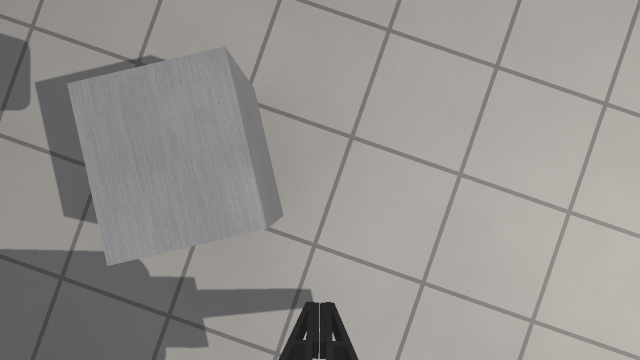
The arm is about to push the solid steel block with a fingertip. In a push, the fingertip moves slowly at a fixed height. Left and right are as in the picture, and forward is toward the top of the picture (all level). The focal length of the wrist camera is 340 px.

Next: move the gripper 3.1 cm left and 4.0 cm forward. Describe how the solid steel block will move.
It slides along with almost no turn.
